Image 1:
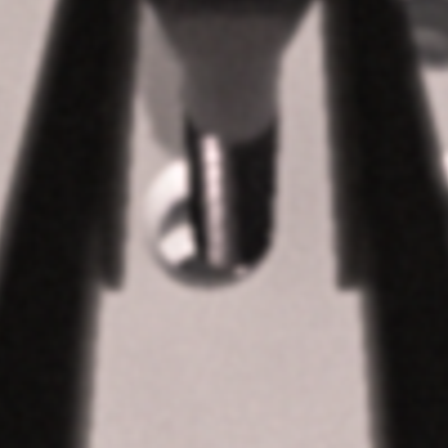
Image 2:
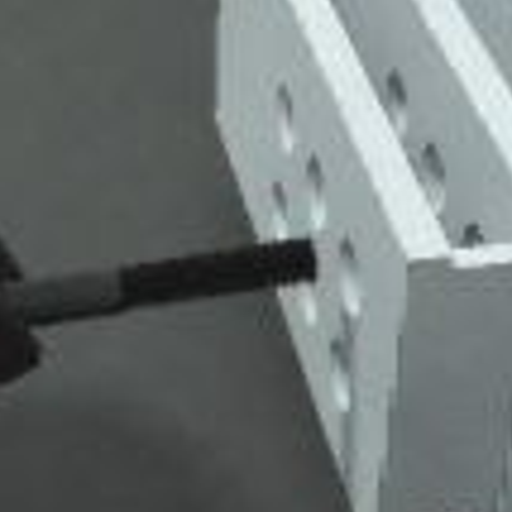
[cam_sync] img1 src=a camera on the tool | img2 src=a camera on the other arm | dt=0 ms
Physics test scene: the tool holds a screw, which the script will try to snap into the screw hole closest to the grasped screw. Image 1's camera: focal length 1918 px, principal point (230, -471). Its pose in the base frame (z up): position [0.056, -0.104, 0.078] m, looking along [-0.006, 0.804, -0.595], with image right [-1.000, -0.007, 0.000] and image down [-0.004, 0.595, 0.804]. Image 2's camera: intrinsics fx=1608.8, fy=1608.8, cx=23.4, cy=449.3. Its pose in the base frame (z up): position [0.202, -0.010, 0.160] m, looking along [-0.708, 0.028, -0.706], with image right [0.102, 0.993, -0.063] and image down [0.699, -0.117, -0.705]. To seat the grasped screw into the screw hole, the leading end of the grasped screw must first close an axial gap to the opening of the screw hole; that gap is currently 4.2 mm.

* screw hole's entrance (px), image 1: (208, 221)
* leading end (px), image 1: (232, 232)
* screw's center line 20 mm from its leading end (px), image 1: (231, 117)
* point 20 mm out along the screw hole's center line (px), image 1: (205, 124)
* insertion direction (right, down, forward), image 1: [0.00, 0.60, 0.80]
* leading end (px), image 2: (312, 258)
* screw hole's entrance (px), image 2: (349, 276)
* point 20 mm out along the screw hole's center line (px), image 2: (183, 296)
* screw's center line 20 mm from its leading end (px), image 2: (146, 285)
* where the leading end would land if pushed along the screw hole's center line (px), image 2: (347, 254)
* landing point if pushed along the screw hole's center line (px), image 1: (232, 250)
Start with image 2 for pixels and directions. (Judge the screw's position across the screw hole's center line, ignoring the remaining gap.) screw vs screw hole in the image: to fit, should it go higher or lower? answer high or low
low
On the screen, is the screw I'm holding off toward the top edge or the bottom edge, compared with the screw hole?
top
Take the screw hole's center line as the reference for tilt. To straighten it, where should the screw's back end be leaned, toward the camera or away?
It should be leaned toward the camera.
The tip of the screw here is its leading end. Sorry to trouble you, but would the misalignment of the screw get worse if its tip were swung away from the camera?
No
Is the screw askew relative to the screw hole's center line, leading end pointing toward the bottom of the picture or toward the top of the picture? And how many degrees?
2 degrees up
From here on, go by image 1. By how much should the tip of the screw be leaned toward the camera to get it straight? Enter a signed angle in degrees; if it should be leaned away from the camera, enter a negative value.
-3°
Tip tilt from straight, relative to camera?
3° toward the camera.
